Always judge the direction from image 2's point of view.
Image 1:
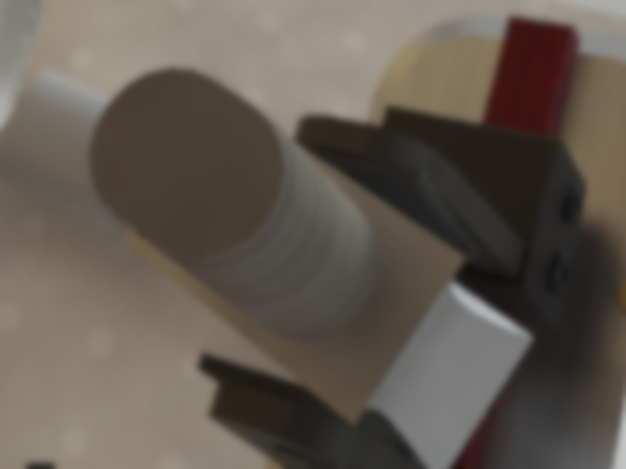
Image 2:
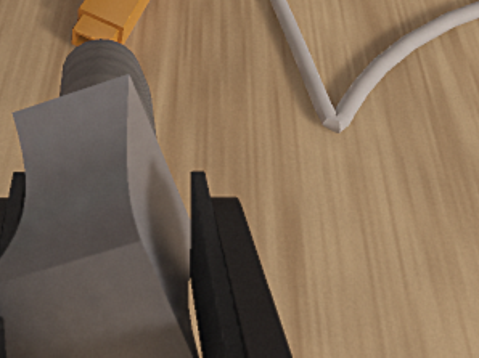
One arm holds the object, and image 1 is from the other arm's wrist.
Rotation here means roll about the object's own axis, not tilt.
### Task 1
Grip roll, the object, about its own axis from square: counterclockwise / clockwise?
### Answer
counterclockwise
